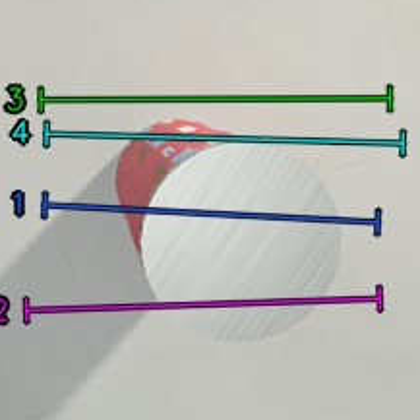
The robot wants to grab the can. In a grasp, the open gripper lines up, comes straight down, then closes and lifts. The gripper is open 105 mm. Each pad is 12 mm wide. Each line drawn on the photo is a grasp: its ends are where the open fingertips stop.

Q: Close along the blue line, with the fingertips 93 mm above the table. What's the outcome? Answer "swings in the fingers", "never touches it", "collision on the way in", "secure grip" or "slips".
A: secure grip
